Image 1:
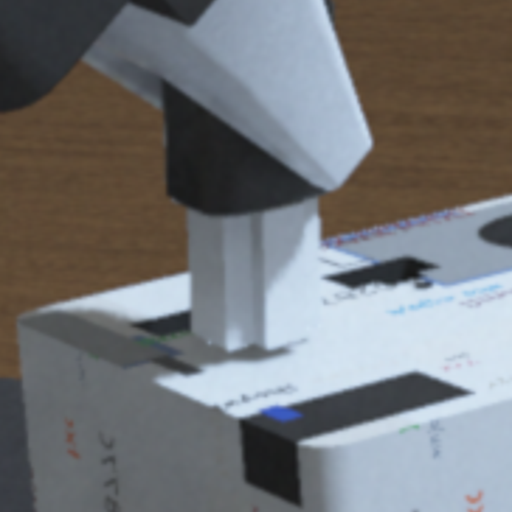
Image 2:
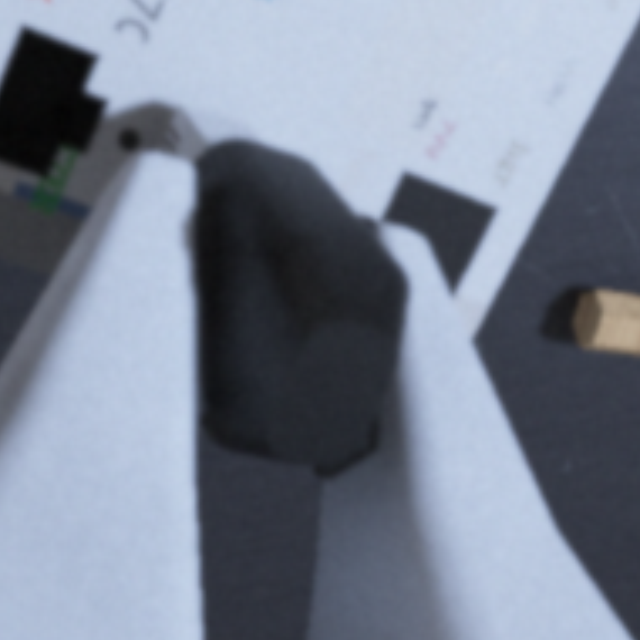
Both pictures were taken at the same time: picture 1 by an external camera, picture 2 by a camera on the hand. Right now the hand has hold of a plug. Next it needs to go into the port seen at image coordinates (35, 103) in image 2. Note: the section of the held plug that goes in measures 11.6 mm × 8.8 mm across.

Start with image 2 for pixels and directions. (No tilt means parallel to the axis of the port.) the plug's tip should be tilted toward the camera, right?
no
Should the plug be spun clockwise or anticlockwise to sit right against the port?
clockwise
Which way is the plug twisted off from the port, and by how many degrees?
Counterclockwise, 2°
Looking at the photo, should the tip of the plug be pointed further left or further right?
It should be pointed further right.
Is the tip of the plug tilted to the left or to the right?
The tip is tilted to the left.
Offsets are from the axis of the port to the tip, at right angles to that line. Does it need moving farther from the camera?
No.
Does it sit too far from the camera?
Yes.
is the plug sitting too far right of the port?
yes
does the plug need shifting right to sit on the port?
no
